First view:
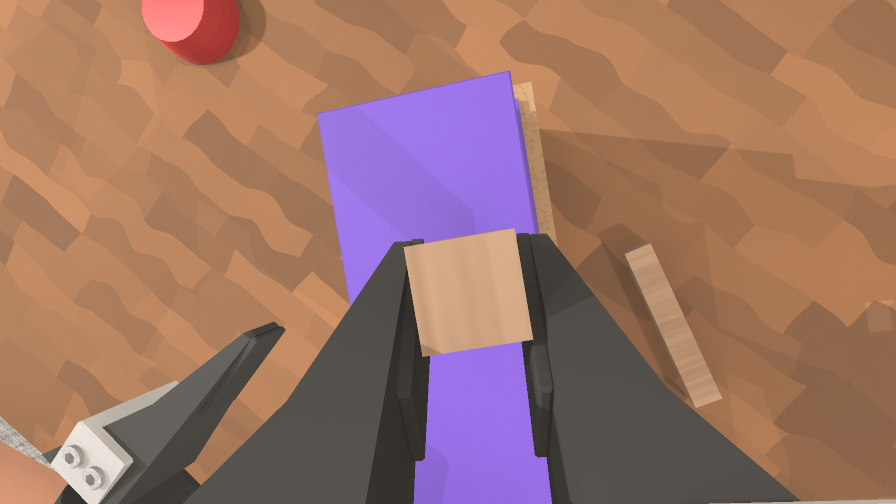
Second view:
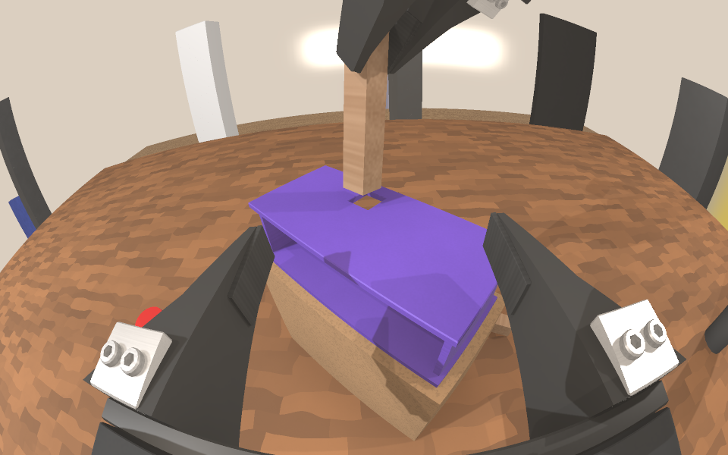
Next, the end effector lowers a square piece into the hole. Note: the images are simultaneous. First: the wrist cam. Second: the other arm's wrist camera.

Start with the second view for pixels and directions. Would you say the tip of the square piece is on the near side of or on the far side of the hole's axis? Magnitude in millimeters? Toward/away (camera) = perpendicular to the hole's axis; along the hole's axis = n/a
0.4 mm to the far side
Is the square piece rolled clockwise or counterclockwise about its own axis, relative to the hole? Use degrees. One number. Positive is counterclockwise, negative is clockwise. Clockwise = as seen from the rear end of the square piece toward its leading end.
0.3
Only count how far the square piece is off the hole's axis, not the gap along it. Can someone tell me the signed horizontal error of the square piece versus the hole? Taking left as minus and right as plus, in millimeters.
-2.0 mm
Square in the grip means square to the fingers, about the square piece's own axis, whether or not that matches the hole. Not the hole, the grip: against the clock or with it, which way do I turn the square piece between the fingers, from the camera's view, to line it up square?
with
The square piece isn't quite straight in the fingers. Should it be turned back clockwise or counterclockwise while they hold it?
It should be turned back clockwise, 6.5 degrees.
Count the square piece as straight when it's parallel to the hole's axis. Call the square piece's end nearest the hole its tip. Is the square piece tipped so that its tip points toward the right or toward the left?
Its tip points toward the left.
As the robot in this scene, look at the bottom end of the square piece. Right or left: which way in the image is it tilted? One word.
left
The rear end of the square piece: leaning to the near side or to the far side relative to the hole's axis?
far side
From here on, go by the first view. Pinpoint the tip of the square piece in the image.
[475, 258]
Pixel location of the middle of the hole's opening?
[484, 262]
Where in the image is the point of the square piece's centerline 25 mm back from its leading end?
[474, 264]
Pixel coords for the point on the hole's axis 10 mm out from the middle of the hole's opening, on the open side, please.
[479, 266]
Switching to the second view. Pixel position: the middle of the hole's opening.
[367, 199]
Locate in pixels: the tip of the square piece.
[362, 187]
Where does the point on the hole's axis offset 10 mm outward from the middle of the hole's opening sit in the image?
[366, 181]
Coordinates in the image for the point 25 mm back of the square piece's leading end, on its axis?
[363, 135]
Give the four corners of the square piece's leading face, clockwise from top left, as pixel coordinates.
[343, 187], [361, 180], [381, 187], [362, 195]
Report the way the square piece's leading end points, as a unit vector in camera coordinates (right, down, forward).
[-0.03, 0.86, 0.52]
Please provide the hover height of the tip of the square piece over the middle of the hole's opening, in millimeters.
6.4
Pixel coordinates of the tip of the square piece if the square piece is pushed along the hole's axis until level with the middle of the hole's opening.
[362, 199]
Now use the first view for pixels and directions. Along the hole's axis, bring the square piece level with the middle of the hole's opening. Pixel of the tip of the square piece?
[478, 257]
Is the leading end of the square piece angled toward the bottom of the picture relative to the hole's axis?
yes
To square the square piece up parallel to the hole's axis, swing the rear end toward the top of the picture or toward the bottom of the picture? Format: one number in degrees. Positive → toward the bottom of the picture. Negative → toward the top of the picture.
1.6
